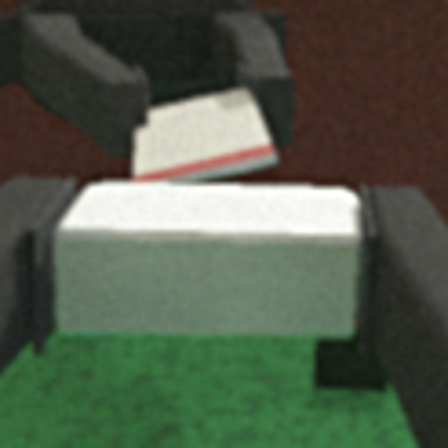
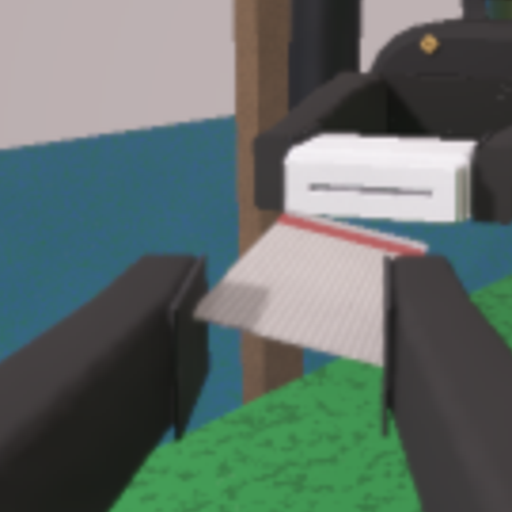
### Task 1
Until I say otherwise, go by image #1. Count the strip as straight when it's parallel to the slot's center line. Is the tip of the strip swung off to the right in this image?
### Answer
Yes.
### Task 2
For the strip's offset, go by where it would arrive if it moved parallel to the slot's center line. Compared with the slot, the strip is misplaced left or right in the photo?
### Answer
Left
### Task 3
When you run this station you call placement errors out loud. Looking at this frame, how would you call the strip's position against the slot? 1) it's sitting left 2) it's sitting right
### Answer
1
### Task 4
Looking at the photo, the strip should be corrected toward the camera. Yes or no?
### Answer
Yes
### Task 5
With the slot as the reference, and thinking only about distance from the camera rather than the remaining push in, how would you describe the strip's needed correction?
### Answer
Closer to the camera
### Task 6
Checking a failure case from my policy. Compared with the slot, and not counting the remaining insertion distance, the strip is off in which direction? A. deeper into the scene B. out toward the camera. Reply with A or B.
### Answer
A
